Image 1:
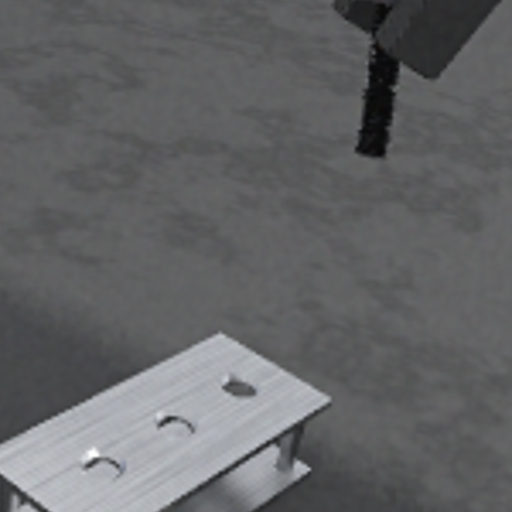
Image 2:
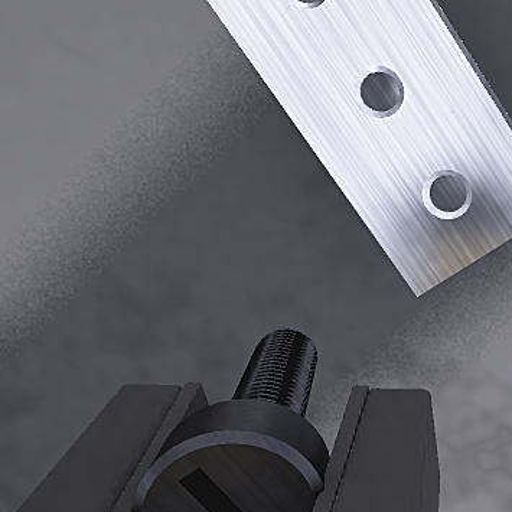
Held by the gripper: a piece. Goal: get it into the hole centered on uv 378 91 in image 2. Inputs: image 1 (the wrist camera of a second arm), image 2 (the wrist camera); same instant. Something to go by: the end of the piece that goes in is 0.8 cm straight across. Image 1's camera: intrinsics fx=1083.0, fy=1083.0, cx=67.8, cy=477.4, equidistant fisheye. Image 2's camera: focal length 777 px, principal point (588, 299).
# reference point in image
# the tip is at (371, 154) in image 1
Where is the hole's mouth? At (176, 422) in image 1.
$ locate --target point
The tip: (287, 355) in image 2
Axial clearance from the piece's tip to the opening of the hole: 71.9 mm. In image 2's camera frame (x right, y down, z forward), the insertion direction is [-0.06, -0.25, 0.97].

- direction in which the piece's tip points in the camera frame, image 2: [-0.25, -0.26, 0.93]
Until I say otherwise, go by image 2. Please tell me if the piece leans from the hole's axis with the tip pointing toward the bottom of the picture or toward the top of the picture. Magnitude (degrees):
1° up
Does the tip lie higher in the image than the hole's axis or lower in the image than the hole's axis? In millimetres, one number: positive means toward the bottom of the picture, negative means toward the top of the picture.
34.4
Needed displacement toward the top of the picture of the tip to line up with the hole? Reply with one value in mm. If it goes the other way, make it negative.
34.4
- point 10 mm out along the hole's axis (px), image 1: (182, 389)
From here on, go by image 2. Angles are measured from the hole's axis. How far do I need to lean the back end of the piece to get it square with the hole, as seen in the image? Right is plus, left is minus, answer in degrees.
-11°
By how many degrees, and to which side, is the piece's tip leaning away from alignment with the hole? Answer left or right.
11 degrees, left
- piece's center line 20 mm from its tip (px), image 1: (383, 66)
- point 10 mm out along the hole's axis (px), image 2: (368, 91)
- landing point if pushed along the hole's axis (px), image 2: (388, 251)
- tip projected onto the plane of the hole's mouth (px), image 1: (303, 414)
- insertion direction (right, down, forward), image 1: [-0.09, 0.76, 0.64]
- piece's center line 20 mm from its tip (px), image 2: (266, 414)
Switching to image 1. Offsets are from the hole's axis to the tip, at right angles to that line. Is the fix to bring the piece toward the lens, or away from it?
Toward the lens, 15.9 mm.
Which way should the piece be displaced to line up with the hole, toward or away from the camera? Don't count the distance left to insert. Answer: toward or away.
toward
